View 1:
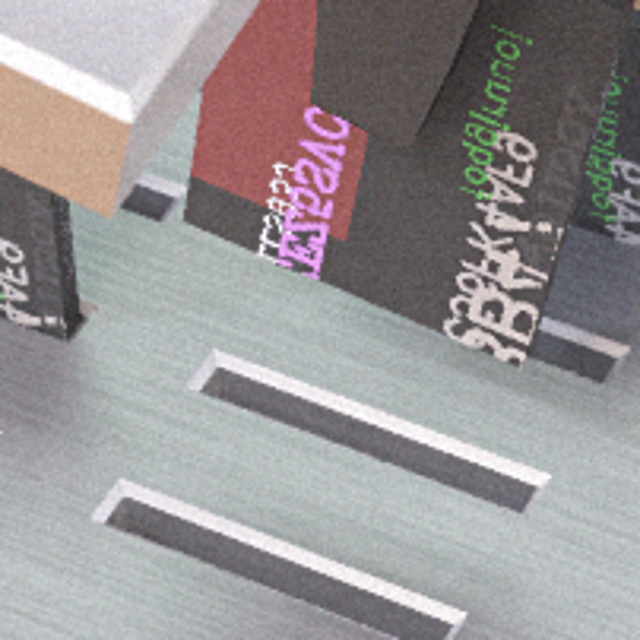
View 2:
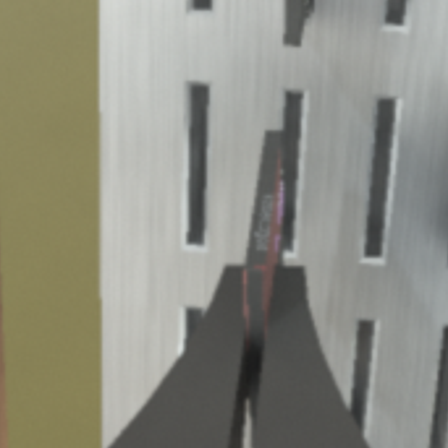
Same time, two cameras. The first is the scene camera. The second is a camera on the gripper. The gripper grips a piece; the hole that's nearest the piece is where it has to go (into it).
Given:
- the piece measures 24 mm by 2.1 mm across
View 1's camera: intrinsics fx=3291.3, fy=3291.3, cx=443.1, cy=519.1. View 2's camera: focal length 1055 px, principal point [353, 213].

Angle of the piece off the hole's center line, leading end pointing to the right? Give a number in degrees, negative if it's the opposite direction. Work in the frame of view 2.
-2

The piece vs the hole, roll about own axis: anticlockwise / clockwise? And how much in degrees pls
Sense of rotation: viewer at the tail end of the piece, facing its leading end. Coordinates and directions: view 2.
3° anticlockwise

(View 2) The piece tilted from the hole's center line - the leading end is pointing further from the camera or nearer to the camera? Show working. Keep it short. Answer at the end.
Leading end at [275, 211]
30 mm back along its center line: [258, 353]
If it were straight, that would be at [257, 314]
The difference has a component of 39.8 px further from the camera
At about 8.42 px/mm, that's 39.8 / 8.42 = 4.7 mm
Its tail end leans asin(4.7 / 30) = 9° that way, so its leading end points nearer to the camera
Final answer: Nearer

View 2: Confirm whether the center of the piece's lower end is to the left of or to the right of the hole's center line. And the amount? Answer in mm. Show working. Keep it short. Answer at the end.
Leading end at [275, 211], hole at [288, 175]
Gap along the axis ≈ 15.1 mm
Pushed straight in, it lands at [281, 174]
Its miss has a component of 7.0 px to the left
Scale that way ≈ 6.96 px/mm
Offset = 7.0 / 6.96 = 1.0 mm
Final answer: 1.0 mm left

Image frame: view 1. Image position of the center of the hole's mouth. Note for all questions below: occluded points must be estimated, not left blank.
[367, 431]

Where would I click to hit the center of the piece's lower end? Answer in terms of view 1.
[357, 285]

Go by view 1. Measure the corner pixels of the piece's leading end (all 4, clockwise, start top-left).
[196, 202], [533, 348], [521, 370], [182, 223]

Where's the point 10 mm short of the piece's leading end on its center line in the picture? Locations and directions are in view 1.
[380, 182]

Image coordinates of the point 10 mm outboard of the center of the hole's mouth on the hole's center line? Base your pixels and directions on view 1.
[366, 331]

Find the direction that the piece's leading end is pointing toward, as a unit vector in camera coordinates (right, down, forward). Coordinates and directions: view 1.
[-0.16, 0.59, 0.79]

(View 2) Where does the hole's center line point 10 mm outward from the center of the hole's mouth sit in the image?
[285, 199]

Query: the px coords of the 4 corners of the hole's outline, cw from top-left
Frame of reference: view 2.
[284, 92], [303, 93], [293, 254], [274, 252]

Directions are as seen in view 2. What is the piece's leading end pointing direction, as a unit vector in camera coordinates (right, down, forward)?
[-0.01, -0.51, 0.86]

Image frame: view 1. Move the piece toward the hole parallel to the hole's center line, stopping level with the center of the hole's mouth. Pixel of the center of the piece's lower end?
[358, 440]
